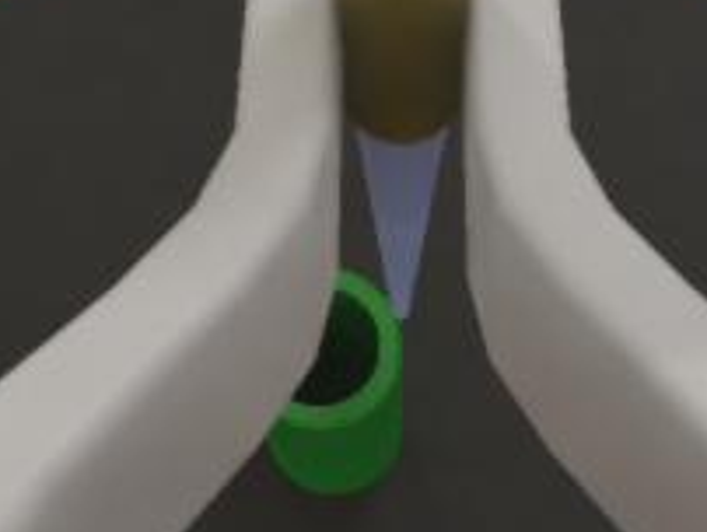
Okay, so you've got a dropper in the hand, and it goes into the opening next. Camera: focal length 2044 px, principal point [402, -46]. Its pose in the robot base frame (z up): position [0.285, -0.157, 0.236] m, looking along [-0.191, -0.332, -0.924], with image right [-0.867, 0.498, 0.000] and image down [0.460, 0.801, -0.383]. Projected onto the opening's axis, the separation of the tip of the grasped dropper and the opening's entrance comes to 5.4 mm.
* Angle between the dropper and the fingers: 73°

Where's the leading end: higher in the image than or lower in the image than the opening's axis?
Higher

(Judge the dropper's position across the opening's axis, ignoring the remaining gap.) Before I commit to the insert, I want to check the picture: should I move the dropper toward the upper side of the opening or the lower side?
Move it toward the lower side in the picture.
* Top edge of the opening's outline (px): [320, 286]
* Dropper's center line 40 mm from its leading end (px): [401, 88]

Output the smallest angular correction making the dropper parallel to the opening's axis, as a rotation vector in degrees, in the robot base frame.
[-8, 5, 0]

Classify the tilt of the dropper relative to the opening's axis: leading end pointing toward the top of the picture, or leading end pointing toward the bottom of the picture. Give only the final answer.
Down

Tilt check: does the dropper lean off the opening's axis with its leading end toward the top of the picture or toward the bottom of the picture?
Down
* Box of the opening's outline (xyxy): [259, 286, 380, 406]

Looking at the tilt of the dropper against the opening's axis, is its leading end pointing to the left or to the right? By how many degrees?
0°
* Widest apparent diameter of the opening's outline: 122 px
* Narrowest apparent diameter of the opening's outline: 119 px
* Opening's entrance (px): [320, 345]

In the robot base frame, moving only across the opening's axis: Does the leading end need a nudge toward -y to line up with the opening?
Yes

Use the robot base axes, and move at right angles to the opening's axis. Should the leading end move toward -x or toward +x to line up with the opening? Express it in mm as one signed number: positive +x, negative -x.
7.0
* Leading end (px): [400, 311]
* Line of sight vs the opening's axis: 12°

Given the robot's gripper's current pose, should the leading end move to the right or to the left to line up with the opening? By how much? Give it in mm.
Left, 7.1 mm

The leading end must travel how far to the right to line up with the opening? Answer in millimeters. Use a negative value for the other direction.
-7.1

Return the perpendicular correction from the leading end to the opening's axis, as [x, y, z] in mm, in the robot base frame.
[7.0, -1.9, 0.0]

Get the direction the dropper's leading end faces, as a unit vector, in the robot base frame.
[0.09, 0.15, -0.99]
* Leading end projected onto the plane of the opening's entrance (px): [400, 325]
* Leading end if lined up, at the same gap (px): [317, 332]
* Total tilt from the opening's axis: 10°
